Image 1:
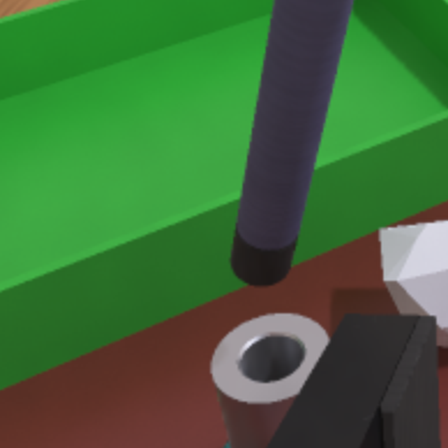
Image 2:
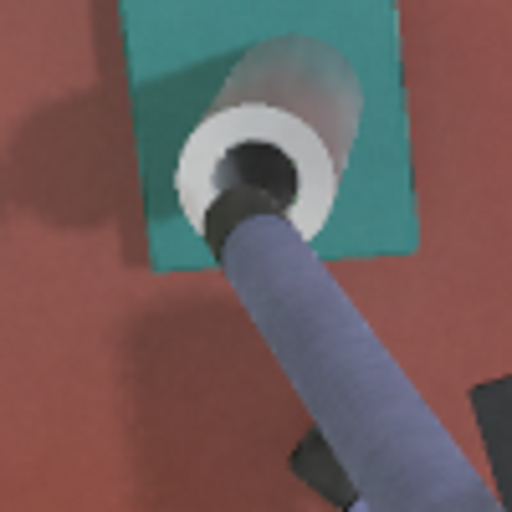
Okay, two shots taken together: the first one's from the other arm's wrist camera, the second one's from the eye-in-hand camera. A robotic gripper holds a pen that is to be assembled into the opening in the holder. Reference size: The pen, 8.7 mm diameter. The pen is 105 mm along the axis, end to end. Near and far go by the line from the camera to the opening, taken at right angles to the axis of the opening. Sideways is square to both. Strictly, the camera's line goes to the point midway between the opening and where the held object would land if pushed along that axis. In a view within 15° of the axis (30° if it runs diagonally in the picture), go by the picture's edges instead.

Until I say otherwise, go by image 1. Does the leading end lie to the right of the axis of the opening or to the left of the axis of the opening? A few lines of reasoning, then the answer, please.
Leading end at (260, 264), opening at (271, 356)
Gap along the axis ≈ 18.9 mm
Pushed straight in, it lands at (278, 354)
Its miss has a component of 7.6 px right
Scale that way ≈ 6.73 px/mm
Offset = 7.6 / 6.73 = 1.1 mm
Answer: Right
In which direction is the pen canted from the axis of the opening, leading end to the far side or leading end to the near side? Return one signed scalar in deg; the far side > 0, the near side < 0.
17
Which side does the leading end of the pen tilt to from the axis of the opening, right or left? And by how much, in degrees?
12° left
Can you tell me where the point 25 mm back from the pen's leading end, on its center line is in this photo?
(281, 160)
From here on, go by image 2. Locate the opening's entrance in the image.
(255, 182)
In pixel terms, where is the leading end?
(240, 221)
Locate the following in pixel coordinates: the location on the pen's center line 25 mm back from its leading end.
(298, 308)
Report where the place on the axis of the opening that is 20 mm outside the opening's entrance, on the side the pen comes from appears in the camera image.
(232, 232)
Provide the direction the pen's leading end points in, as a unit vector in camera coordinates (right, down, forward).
[-0.29, -0.28, 0.91]
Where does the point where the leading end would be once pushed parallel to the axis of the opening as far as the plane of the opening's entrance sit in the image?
(262, 175)
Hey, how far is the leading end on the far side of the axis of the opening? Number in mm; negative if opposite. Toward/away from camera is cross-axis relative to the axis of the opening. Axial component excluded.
-1.1
